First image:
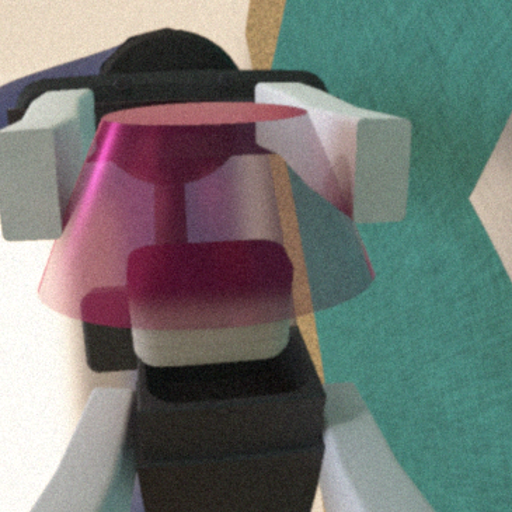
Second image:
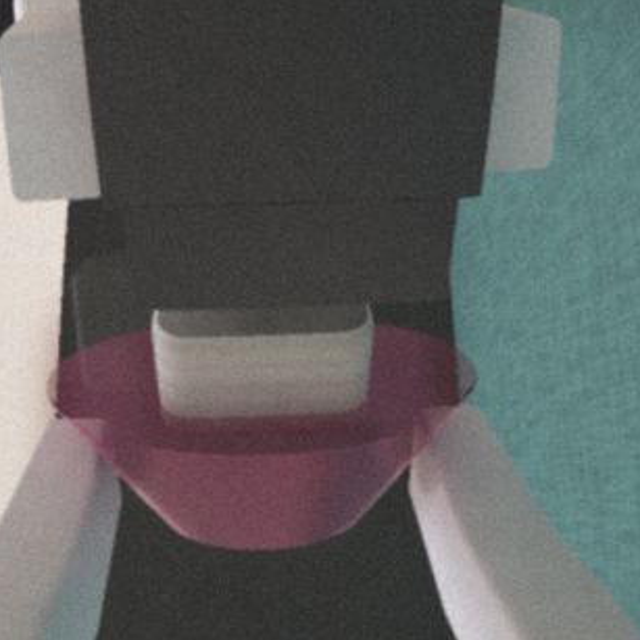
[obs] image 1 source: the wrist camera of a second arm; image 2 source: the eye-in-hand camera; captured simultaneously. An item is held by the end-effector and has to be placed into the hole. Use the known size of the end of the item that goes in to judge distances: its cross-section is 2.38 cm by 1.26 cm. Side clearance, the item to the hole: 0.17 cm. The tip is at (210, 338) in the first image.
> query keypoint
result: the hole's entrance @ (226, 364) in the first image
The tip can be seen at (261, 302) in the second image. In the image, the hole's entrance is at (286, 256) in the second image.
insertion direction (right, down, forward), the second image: [-0.01, -0.88, -0.47]
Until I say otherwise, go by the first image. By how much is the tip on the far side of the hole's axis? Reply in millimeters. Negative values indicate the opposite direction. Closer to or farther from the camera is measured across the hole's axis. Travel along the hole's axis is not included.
-0.5
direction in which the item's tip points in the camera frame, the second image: [0.00, -0.90, -0.44]
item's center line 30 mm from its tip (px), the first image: (207, 156)
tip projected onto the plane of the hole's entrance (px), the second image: (260, 255)
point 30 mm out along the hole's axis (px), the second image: (286, 449)
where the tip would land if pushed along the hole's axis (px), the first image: (210, 366)
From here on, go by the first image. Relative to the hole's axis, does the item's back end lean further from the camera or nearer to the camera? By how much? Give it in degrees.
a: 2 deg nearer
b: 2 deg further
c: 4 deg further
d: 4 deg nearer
b
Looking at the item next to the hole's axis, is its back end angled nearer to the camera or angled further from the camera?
further
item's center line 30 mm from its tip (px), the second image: (264, 485)
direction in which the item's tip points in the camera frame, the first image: [0.01, 0.90, 0.43]
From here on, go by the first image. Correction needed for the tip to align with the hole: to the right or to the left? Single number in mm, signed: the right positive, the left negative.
2.6
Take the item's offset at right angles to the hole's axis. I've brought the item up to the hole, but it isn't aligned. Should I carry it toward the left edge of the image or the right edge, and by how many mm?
The right edge, 2.6 mm
